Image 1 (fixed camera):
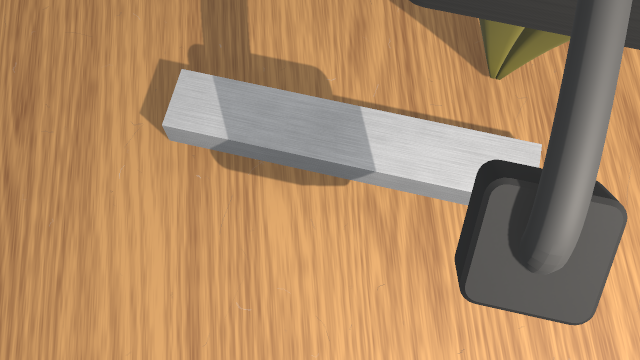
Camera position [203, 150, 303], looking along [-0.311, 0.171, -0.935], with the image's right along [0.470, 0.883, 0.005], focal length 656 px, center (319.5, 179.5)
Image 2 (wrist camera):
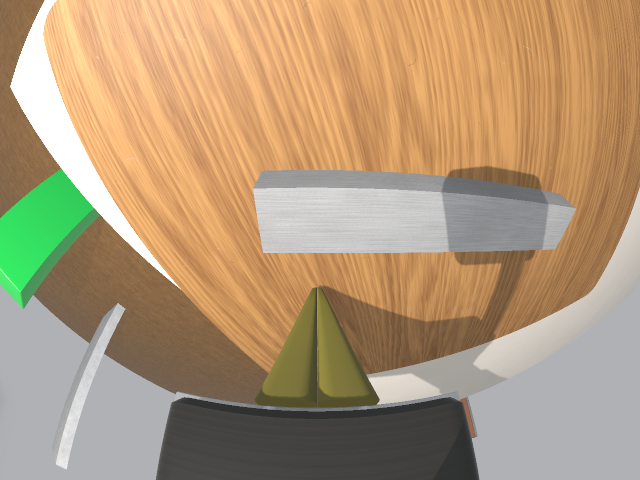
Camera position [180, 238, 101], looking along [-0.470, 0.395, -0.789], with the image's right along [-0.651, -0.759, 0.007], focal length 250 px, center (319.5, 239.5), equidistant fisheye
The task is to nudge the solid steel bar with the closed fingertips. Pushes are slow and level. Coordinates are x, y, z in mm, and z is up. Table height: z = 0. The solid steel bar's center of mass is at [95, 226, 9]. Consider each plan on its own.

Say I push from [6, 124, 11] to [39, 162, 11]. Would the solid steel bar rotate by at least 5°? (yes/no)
no

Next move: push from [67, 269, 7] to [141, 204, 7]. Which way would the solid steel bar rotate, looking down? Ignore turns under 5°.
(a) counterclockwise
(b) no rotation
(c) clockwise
c

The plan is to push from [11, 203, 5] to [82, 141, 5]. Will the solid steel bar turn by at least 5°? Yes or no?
Yes

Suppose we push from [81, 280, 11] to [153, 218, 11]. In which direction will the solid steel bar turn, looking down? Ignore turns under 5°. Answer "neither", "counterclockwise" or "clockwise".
clockwise

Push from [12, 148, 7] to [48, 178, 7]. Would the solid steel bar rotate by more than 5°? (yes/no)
no

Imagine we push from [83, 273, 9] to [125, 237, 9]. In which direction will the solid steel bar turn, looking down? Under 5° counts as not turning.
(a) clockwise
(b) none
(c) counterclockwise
a
